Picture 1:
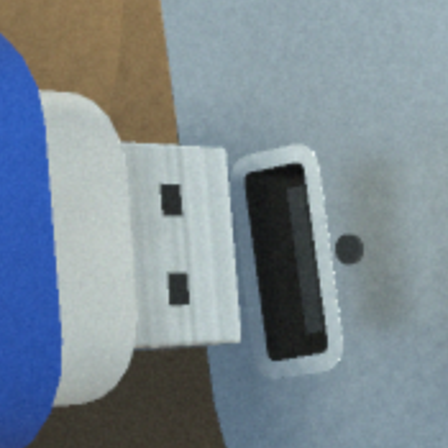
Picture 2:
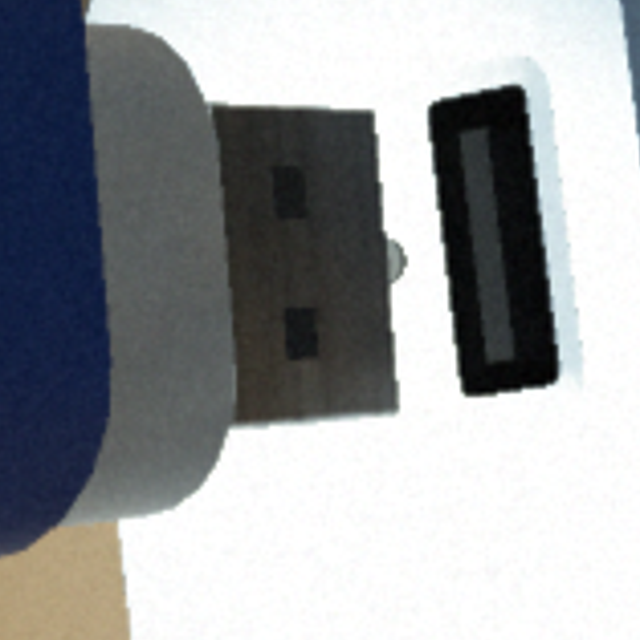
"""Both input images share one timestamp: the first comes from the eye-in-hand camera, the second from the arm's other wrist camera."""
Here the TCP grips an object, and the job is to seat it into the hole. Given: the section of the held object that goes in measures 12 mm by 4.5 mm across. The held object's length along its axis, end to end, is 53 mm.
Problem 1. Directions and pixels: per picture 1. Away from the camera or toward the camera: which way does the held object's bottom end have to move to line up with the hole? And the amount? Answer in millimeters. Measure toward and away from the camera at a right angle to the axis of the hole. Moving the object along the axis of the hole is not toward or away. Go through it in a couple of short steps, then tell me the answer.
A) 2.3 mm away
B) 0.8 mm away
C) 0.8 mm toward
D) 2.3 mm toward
Picture 1: tip at (207, 248), hole at (286, 262)
Picture 2: tip at (346, 266), hole at (493, 241)
Let g be the gap along the axis, d the offset away from picture 1's camera, and s the offset downward in picture 1
s ≈ -1.0 mm
In picture 1 it looks 4.7 mm out along the axis: 0.62 g + 0.78 d = 4.7
In picture 2 it looks 5.6 mm out along the axis: 0.58 g - 0.81 d + 0.03 s = 5.6
Solving: g = 8.6 mm, d = -0.8 mm
=> B
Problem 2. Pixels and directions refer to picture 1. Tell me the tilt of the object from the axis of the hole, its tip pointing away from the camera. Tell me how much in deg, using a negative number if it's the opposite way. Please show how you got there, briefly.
Tip at (207, 248)
10 mm back along its center line: (95, 248)
If it were straight, that would be at (91, 251)
The difference has a component of 3.1 px toward the camera
At about 13.13 px/mm, that's 3.1 / 13.13 = 0.2 mm
Its back end leans asin(0.2 / 10) = 1° that way, so its tip points away from the camera
=> +1
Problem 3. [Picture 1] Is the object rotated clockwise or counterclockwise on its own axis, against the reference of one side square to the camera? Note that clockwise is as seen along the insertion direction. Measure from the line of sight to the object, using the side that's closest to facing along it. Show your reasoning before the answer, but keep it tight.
Across its tip, its midline runs from (199, 151) to (215, 345)
Square to the camera, that would run from (207, 151) to (207, 345)
So it's rolled about 6° counterclockwise
=> counterclockwise
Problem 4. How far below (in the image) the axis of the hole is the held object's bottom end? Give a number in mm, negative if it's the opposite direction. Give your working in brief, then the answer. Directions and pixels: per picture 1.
Tip at (207, 248), hole at (286, 262)
Gap along the axis ≈ 8.6 mm
Pushed straight in, it lands at (294, 246)
Its miss has a component of 15.7 px up in the image
Scale that way ≈ 15.37 px/mm
Offset = 15.7 / 15.37 = 1.0 mm
=> -1.0
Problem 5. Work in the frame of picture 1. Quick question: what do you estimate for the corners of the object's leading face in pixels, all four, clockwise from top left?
(170, 156), (228, 147), (244, 342), (186, 348)
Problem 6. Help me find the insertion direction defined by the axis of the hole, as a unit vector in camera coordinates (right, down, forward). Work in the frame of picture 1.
[0.46, -0.01, 0.89]
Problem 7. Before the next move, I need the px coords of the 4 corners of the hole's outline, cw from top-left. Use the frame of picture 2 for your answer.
(424, 101), (525, 80), (563, 385), (461, 401)
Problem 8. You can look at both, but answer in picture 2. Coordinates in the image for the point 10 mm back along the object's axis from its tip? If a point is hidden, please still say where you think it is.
(167, 270)
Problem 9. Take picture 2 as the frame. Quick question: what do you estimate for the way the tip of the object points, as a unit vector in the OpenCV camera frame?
[0.44, 0.00, 0.90]
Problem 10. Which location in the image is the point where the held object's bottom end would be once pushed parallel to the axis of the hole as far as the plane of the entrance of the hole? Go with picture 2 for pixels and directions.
(478, 267)
